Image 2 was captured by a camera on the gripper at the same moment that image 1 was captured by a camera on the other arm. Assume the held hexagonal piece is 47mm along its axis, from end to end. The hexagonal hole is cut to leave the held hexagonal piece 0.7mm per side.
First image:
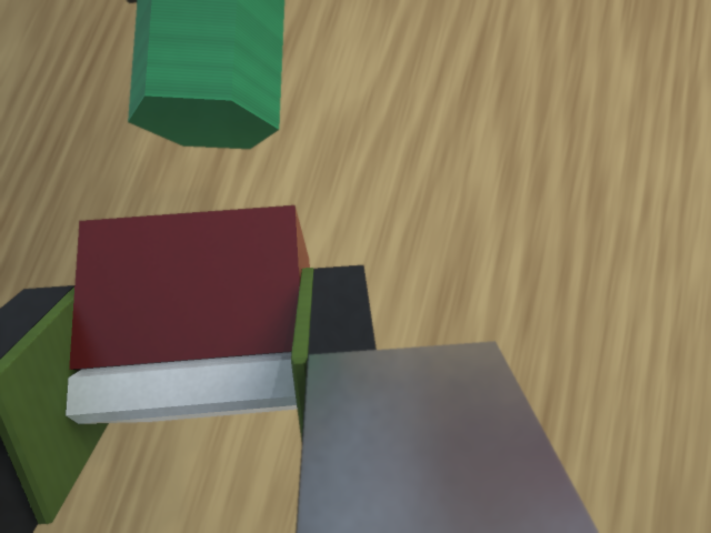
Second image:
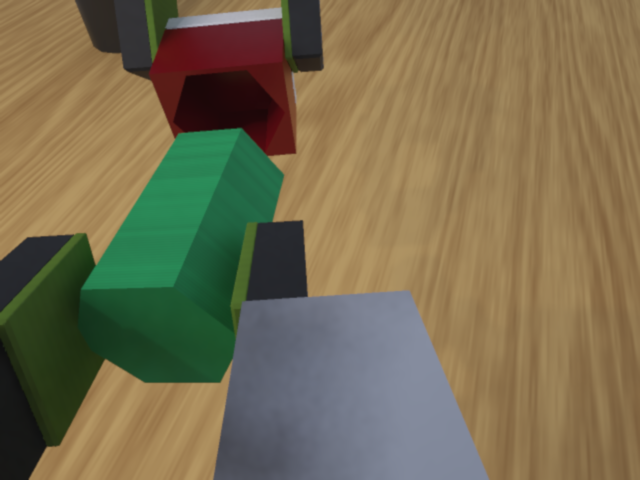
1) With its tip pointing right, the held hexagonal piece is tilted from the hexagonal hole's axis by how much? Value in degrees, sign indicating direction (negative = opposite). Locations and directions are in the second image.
9

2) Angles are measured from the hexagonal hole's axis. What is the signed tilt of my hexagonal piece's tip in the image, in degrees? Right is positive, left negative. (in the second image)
9°

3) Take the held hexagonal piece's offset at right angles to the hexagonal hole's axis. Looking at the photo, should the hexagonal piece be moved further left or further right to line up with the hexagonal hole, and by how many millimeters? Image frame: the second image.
Further left, 1 mm

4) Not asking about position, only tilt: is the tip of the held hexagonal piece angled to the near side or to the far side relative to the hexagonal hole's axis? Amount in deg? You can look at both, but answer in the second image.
far side, 7 deg

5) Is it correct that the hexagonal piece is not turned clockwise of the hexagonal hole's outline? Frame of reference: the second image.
Yes

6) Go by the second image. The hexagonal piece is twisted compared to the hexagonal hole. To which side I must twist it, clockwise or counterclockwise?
Clockwise
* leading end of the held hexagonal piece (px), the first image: (204, 126)
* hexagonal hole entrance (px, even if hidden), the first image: (211, 242)
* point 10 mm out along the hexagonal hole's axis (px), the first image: (211, 192)
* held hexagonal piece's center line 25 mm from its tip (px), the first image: (211, 7)
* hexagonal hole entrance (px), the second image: (228, 117)
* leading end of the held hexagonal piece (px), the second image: (224, 178)
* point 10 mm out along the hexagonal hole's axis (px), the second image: (225, 140)
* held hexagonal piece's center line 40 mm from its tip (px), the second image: (171, 306)
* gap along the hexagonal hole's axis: 24 mm
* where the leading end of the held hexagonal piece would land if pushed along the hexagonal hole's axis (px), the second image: (233, 116)
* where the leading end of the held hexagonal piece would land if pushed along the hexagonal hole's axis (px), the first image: (204, 243)
